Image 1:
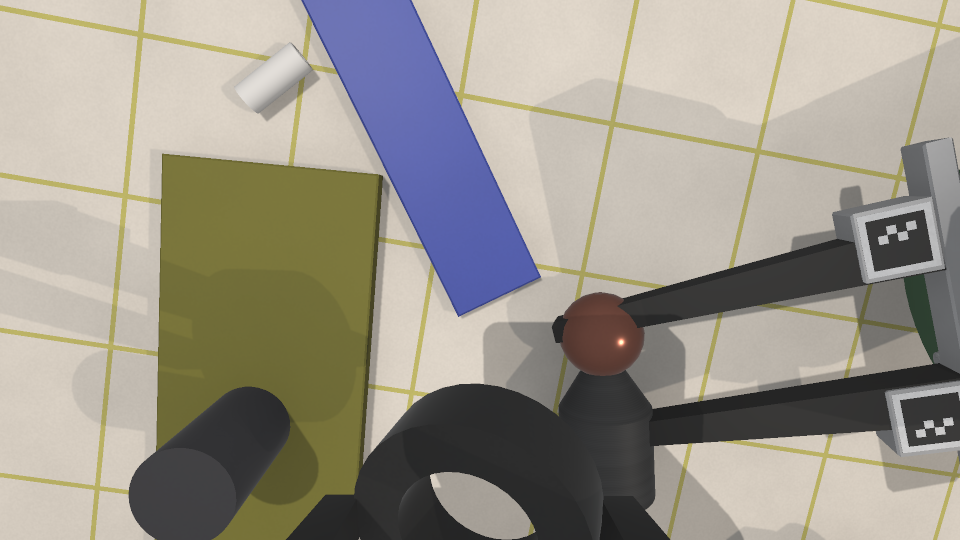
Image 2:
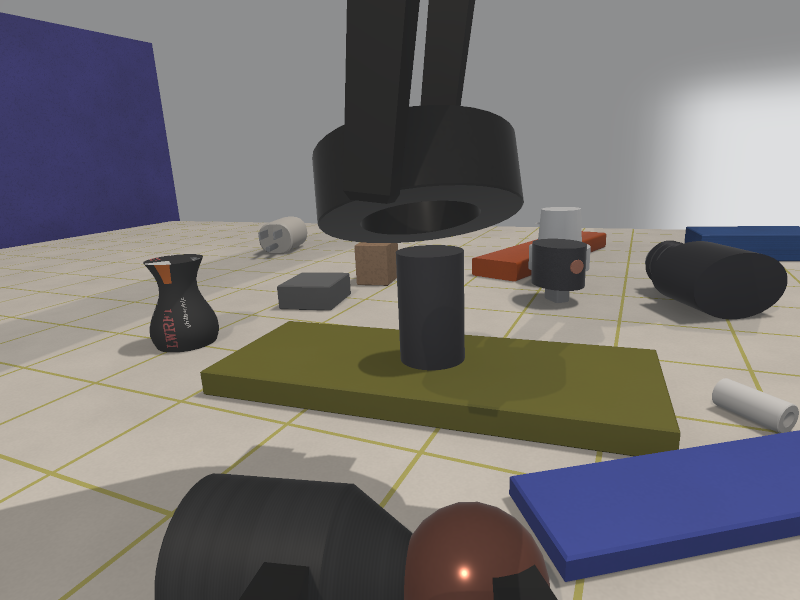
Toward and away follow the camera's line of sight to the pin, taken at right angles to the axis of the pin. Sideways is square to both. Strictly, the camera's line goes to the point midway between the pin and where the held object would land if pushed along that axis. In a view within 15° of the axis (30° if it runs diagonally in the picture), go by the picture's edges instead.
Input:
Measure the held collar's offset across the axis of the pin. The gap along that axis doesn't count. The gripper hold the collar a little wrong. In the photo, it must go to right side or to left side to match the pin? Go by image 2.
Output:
Right side

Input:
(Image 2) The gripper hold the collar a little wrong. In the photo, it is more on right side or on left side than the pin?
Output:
Left side

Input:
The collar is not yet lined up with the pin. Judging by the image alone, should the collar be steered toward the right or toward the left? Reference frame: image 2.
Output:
Toward the right

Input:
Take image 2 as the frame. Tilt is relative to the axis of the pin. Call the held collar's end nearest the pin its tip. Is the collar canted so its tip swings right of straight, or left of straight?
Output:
Right

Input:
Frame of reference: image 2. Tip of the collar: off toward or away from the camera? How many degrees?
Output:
Toward, 22°

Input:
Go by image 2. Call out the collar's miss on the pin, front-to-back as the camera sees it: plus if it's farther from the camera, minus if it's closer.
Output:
-66.6 mm
